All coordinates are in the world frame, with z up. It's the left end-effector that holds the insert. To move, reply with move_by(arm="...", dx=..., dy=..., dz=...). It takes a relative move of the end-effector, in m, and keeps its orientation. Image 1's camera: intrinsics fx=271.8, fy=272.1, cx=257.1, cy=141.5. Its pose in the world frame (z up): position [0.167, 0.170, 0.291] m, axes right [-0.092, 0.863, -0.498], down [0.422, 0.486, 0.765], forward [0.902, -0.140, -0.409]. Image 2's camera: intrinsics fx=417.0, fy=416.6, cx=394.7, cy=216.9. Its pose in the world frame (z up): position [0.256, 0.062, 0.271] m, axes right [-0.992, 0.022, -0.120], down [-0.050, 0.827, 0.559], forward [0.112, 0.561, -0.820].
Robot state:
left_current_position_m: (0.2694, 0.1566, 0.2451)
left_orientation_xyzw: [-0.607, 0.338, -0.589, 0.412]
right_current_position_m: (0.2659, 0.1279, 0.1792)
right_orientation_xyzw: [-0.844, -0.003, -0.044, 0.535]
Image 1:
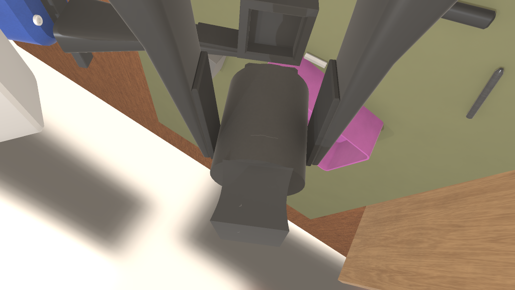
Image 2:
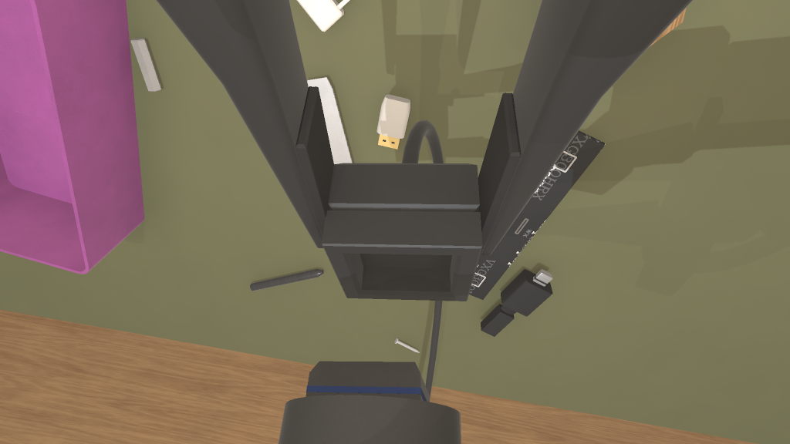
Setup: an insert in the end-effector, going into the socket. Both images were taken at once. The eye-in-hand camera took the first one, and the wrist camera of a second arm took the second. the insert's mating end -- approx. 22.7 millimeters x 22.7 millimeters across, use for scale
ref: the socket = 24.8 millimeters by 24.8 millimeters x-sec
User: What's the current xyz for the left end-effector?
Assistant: (0.2694, 0.1566, 0.2451)
